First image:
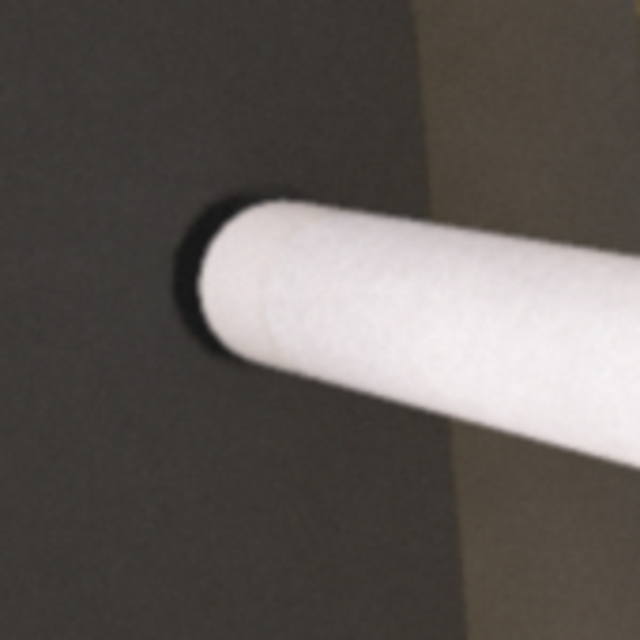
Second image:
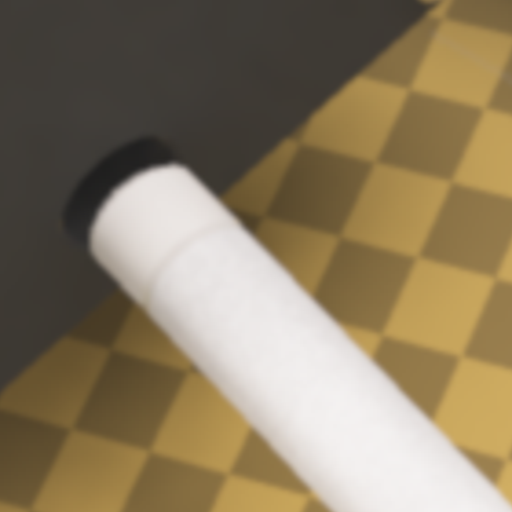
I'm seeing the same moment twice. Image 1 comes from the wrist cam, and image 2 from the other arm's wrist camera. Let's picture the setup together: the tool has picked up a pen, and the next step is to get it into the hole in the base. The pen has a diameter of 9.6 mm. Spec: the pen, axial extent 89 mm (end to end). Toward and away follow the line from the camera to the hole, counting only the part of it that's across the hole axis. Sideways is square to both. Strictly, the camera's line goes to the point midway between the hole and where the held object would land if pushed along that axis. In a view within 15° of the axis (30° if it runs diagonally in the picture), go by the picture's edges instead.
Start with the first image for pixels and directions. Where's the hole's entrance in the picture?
[266, 278]
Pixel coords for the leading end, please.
[276, 281]
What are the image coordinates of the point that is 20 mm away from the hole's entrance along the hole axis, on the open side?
[427, 307]
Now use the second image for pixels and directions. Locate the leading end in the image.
[135, 206]
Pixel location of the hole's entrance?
[121, 193]
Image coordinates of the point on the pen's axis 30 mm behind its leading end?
[366, 450]
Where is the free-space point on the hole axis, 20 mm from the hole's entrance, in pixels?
[275, 345]
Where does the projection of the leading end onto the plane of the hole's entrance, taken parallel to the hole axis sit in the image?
[120, 191]
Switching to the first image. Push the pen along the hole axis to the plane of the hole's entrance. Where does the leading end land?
[261, 279]
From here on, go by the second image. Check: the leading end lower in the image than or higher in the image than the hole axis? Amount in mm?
0.0 mm
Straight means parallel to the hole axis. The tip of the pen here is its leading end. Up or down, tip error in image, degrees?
Up 1.6°
